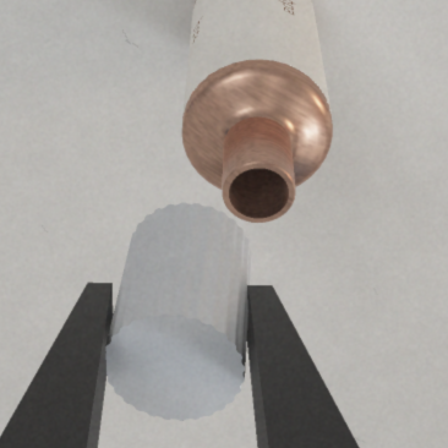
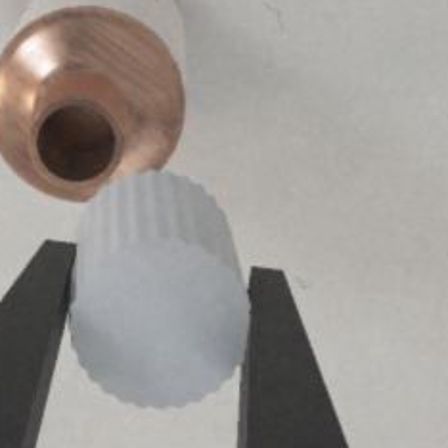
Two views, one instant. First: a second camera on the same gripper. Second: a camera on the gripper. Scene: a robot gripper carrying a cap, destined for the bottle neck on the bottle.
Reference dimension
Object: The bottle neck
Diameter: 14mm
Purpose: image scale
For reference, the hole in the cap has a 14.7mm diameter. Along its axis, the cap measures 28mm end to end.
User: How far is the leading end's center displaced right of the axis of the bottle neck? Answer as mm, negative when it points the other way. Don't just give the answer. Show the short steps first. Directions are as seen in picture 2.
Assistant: Leading end at (152, 246), bottle neck at (76, 143)
Gap along the axis ≈ 27.4 mm
Pushed straight on, it lands at (155, 188)
Its miss has a component of 84.9 px right
Scale that way ≈ 6.93 px/mm
Offset = 84.9 / 6.93 = 12.3 mm
Answer: 12.3
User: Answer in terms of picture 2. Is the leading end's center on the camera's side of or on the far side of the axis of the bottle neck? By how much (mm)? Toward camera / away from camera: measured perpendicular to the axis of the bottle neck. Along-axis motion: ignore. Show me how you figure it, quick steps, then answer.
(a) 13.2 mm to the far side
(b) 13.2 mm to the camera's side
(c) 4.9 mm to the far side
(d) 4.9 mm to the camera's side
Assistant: Picture 2: leading end at (152, 246), bottle neck at (76, 143)
Picture 1: leading end at (190, 253), bottle neck at (258, 193)
Let g be the gap along the axis, d the offset away from picture 2's camera, and s the offset to the right in picture 2
s ≈ 12.3 mm
In picture 2 it looks 10.3 mm out along the axis: 0.25 g + 0.96 d - 0.11 s = 10.3
In picture 1 it looks 9.6 mm out along the axis: 0.54 g - 0.84 d - 0.1 s = 9.6
Solving: g = 27.7 mm, d = 4.9 mm
Answer: c
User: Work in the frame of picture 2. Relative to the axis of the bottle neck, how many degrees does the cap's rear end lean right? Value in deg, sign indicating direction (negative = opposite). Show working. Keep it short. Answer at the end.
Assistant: Leading end at (152, 246)
20 mm back along its center line: (157, 300)
If it were straight, that would be at (149, 299)
The difference has a component of 8.0 px right
At about 8.69 px/mm, that's 8.0 / 8.69 = 0.9 mm
Its rear end leans asin(0.9 / 20) = 3° that way, so its leading end points left
Answer: 3
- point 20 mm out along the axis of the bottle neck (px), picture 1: (260, 255)
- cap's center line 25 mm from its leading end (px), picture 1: (175, 355)
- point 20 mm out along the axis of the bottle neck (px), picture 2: (66, 180)
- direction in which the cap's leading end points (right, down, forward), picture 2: [0.05, -0.29, 0.96]
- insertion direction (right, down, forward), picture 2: [0.10, -0.28, 0.95]
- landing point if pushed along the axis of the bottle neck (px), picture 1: (196, 168)
